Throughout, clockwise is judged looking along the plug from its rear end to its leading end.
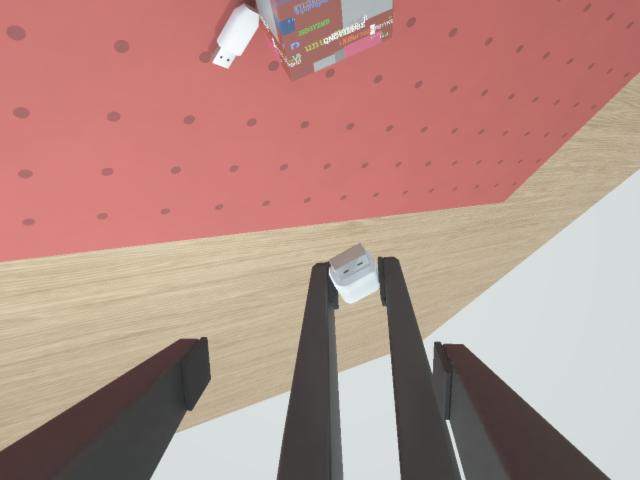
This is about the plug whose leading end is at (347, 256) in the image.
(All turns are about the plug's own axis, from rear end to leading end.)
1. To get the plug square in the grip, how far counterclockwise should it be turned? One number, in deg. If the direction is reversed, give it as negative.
25
